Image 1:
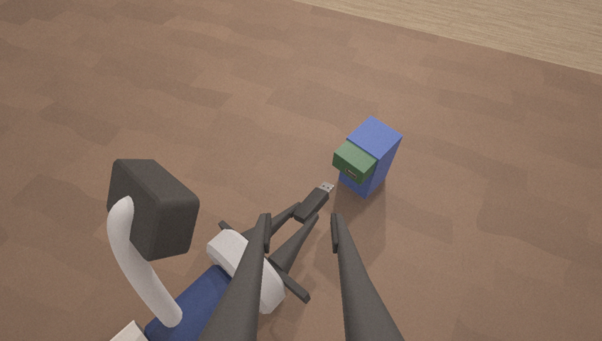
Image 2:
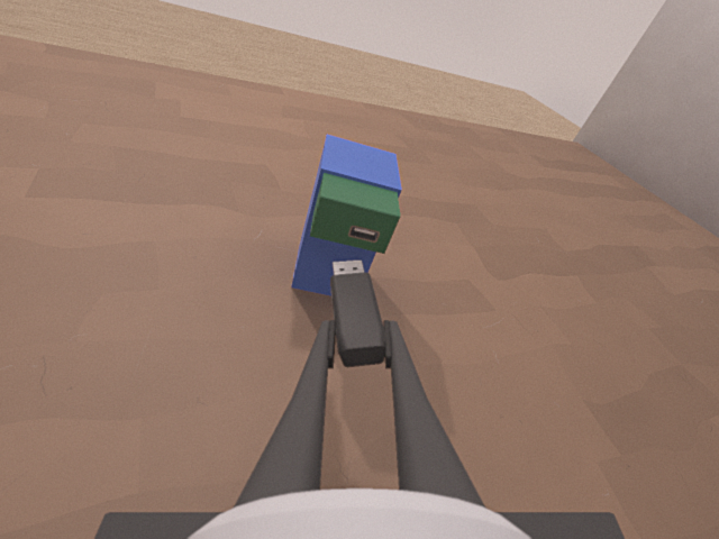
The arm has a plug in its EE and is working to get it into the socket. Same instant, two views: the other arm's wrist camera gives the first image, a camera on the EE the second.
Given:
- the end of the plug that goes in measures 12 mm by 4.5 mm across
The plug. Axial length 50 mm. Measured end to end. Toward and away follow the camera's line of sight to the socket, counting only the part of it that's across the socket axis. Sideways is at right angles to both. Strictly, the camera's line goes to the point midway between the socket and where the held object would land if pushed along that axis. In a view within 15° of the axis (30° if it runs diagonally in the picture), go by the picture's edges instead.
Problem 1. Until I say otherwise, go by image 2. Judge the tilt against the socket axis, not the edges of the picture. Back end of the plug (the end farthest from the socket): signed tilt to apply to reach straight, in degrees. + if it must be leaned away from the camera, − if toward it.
4°

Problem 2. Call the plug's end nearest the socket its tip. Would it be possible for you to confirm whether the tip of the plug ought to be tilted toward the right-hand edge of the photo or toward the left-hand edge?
It ought to be tilted toward the right-hand edge.

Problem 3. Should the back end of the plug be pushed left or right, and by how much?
Left, 7°

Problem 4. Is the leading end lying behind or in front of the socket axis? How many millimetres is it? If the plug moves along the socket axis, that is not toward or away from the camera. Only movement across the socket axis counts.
1 mm in front

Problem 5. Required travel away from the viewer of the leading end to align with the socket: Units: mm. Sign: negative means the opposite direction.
+1

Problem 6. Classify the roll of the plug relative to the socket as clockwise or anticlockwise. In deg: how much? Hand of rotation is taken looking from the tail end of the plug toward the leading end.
17° anticlockwise

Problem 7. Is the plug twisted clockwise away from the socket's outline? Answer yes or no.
No

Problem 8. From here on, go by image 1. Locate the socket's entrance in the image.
(350, 173)

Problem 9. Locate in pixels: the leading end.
(329, 184)

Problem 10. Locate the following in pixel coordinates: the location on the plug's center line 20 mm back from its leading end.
(317, 198)

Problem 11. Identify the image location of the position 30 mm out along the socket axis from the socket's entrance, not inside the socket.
(331, 192)

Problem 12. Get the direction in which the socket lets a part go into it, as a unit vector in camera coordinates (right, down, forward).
[0.68, -0.60, 0.42]

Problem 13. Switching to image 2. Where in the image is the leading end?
(347, 265)

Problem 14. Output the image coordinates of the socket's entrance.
(364, 234)

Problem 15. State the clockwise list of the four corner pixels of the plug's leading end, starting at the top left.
(332, 262), (361, 259), (361, 268), (333, 270)

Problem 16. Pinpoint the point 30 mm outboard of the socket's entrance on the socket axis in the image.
(364, 276)

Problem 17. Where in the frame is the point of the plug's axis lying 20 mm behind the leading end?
(352, 296)

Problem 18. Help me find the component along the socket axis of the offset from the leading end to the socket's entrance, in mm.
25

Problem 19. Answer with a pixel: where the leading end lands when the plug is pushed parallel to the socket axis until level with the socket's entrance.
(348, 231)

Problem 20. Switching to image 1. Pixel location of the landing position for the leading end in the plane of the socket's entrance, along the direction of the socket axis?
(345, 169)
